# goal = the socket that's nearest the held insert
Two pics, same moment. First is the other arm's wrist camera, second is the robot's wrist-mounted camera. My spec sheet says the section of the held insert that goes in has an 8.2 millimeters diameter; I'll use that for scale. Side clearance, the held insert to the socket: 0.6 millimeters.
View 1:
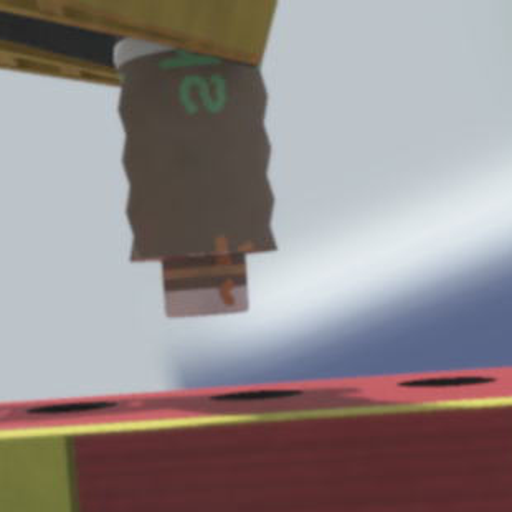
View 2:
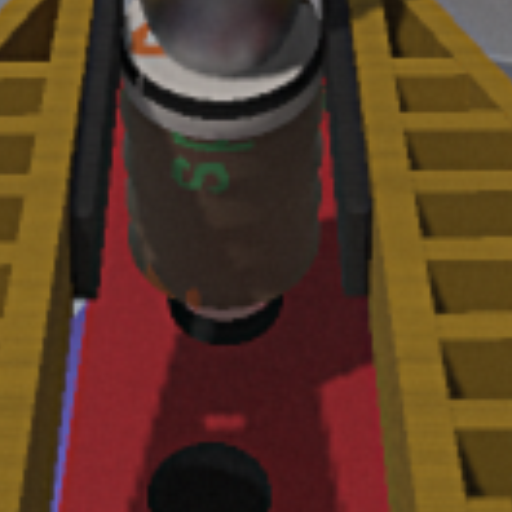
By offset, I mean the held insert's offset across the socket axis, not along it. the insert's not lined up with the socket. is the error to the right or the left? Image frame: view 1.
to the left
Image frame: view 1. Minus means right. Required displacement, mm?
-4.2 mm
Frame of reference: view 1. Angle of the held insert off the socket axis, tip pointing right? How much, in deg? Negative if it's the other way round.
0
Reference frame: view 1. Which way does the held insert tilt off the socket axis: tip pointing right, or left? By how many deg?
0 degrees
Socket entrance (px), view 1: (256,394)
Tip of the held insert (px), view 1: (207,314)
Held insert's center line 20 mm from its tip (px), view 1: (192,104)
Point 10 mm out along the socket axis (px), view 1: (249,291)
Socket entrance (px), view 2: (225,298)
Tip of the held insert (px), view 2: (224,278)
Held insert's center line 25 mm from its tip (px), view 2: (221,50)
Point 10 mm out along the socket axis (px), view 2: (224,219)
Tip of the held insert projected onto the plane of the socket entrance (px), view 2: (225,341)
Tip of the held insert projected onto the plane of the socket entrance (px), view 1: (213,398)
